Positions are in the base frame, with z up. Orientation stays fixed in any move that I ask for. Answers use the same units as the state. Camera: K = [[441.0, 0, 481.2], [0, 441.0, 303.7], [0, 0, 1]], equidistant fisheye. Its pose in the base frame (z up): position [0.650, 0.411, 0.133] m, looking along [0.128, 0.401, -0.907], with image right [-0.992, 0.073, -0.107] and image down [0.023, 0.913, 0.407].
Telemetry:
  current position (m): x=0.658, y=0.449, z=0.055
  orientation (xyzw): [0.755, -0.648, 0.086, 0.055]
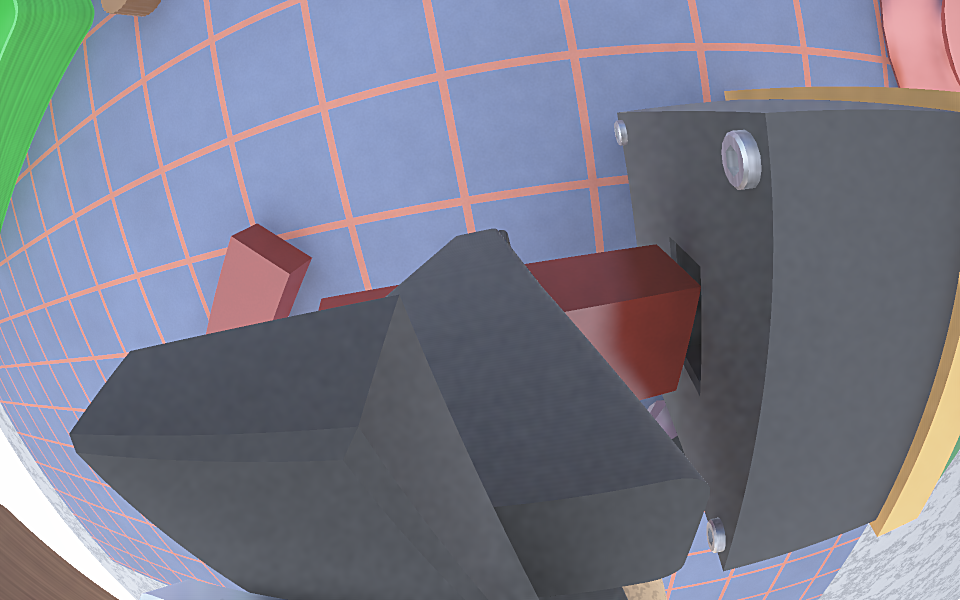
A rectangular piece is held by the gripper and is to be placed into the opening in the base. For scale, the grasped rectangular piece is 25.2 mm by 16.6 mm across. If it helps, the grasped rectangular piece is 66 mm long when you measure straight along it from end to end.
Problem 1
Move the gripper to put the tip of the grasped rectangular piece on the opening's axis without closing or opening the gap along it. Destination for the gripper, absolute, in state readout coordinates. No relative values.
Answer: x=0.658, y=0.449, z=0.055
